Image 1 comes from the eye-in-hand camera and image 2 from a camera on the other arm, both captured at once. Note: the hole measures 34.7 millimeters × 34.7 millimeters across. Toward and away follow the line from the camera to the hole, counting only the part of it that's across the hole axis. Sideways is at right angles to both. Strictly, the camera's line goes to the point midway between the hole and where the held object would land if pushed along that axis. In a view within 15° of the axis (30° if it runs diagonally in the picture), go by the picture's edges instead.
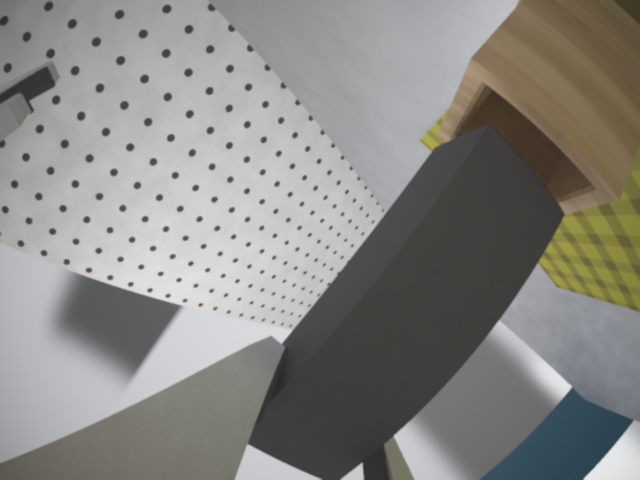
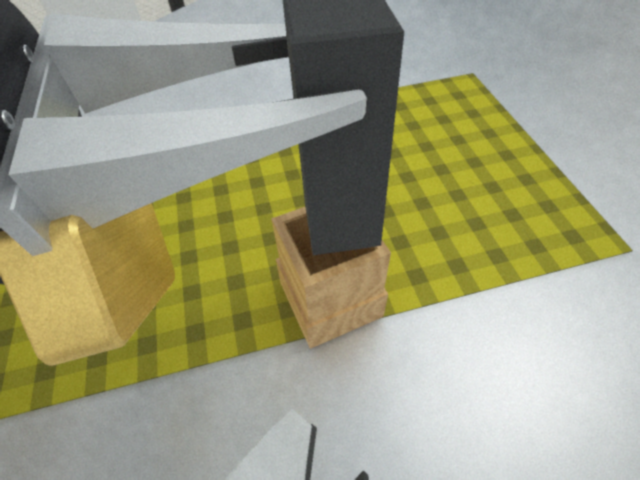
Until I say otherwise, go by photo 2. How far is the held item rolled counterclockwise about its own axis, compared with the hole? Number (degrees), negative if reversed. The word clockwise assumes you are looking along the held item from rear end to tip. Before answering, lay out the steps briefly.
Across its tip, its midline runs from (311, 230) to (371, 222)
Matched to the hole, that would run from (313, 236) to (368, 216)
So it's rolled about 16° clockwise
=> -16
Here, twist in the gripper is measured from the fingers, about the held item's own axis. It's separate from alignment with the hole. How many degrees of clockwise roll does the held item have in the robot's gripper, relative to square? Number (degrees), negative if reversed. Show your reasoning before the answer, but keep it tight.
Across its tip, its midline runs from (311, 230) to (371, 222)
Square in the fingers, that would run from (311, 233) to (370, 220)
So it's rolled about 6° clockwise
=> 6
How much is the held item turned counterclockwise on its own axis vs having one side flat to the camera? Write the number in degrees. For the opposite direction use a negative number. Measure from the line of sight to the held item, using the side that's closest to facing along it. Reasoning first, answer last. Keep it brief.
Across its tip, its midline runs from (311, 230) to (371, 222)
Square to the camera, that would run from (311, 227) to (371, 226)
So it's rolled about 9° counterclockwise
=> 9
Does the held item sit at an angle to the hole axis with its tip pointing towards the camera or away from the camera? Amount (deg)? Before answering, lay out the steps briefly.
If it were straight, the held item would be seen about 38° from end-on
It's seen about 41° from end-on
Its rear end leans 41 - 38 = 3° away from the camera, so its tip points towards the camera
=> Towards, 3°
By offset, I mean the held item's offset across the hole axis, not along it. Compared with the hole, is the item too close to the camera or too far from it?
Too far
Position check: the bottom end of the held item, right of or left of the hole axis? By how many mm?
Right, 6.3 mm
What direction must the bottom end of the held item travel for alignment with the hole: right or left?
Left
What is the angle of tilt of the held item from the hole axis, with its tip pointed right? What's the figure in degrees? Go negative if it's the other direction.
1
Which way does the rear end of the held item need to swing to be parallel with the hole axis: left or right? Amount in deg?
Right, 1°
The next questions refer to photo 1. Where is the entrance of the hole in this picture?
(513, 158)
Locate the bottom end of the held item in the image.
(498, 173)
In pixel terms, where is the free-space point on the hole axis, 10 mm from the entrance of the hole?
(495, 184)
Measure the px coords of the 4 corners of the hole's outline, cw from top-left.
(484, 86), (591, 187), (529, 210), (452, 140)
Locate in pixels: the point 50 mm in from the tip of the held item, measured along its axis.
(397, 312)
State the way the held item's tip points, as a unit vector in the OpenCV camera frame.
[0.61, -0.79, -0.07]
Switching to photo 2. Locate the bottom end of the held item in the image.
(341, 226)
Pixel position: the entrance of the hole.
(328, 235)
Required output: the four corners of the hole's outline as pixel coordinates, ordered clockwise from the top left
(284, 222), (344, 200), (375, 248), (310, 273)
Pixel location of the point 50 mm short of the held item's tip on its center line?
(340, 145)
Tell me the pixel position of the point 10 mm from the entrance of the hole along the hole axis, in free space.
(328, 222)
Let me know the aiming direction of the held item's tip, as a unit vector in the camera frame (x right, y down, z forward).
[0.05, 0.63, 0.77]
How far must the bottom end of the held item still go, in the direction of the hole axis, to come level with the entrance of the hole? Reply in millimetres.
3.4 mm
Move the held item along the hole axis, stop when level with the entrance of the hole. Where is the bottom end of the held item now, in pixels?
(341, 230)
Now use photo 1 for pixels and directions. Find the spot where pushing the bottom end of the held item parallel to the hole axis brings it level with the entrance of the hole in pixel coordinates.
(503, 165)
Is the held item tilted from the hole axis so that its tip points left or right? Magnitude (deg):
Left, 3°
